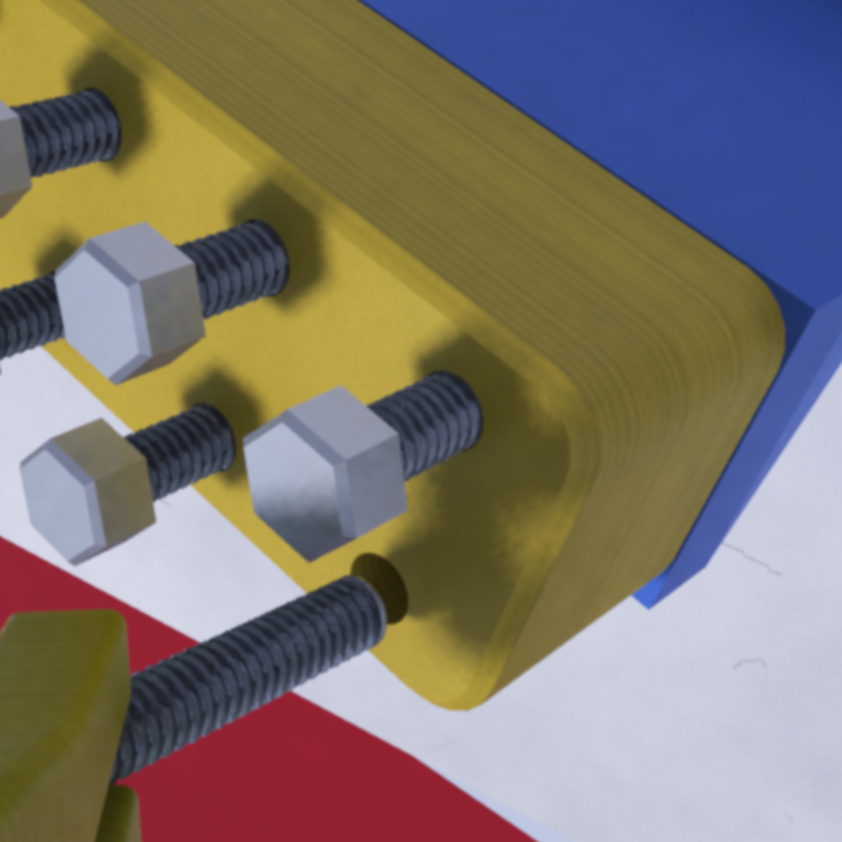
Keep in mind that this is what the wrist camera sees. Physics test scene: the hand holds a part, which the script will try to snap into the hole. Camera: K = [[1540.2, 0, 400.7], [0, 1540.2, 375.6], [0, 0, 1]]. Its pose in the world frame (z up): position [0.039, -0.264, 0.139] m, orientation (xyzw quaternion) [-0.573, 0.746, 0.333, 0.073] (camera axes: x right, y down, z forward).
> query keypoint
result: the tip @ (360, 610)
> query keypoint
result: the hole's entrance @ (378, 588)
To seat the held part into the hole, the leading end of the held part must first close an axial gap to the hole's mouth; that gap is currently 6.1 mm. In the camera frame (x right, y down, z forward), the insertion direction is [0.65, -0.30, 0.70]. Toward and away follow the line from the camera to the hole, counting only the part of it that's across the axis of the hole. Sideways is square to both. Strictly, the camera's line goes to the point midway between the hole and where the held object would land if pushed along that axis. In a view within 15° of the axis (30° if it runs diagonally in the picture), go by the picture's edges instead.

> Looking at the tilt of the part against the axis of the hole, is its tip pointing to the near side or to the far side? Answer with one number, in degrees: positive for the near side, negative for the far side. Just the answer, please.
-3.4
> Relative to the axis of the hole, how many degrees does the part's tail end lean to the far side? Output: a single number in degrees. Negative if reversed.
-3.4
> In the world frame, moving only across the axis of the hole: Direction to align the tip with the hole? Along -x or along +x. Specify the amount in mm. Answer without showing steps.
-x, 0.3 mm
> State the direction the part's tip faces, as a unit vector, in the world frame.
[-0.22, -0.12, -0.97]
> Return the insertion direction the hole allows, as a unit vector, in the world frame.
[-0.14, -0.16, -0.98]
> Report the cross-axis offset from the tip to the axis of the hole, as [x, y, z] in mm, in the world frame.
[-0.3, 3.0, -0.4]
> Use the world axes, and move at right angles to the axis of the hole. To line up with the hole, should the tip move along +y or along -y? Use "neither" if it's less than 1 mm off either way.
+y
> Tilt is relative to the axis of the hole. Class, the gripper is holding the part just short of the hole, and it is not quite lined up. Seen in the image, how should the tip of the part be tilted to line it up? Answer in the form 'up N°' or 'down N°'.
up 3.7°
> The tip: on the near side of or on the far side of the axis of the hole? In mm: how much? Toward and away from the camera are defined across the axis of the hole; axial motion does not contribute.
Near side, 2.9 mm
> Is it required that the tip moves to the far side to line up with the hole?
Yes
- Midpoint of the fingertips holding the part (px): (75, 748)
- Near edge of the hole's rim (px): (400, 575)
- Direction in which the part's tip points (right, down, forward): [0.65, -0.22, 0.73]
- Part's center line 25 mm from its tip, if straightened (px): (174, 723)
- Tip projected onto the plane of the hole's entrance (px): (399, 587)
